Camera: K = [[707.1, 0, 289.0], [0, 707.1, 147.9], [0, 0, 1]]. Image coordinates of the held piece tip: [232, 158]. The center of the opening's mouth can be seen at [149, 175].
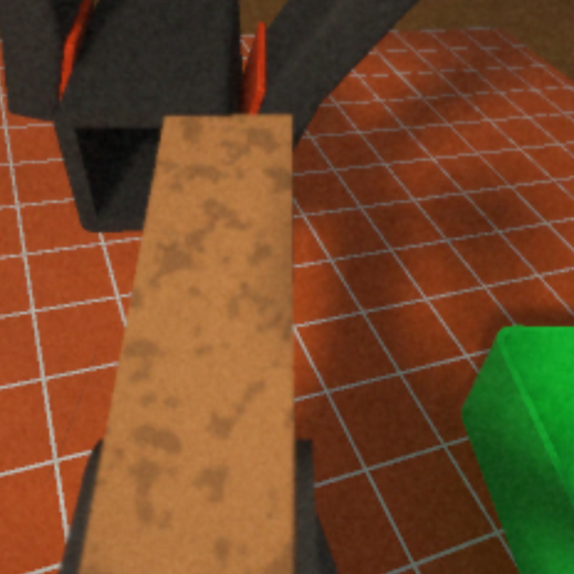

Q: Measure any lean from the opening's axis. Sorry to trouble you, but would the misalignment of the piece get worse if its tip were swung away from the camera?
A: No
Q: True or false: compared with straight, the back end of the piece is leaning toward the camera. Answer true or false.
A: false
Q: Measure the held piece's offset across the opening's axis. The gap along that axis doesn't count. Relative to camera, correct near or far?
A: Far
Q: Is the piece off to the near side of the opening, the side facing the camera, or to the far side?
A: near
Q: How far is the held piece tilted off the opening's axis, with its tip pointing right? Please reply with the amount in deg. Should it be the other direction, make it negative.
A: +0.3
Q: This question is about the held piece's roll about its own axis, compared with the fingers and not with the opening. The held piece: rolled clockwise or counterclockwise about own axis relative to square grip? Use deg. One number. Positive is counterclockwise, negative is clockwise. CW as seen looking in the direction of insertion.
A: +0.6
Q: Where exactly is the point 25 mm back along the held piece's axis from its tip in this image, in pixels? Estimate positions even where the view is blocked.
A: [223, 278]
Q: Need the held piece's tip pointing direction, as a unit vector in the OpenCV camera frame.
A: [0.00, -0.70, 0.71]
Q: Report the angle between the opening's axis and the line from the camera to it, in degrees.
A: 43.6
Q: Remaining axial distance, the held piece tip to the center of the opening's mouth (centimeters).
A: 0.44 cm
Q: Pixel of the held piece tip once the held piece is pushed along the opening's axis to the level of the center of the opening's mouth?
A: [233, 142]
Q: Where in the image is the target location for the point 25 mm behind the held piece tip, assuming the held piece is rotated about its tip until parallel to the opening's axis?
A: [225, 270]
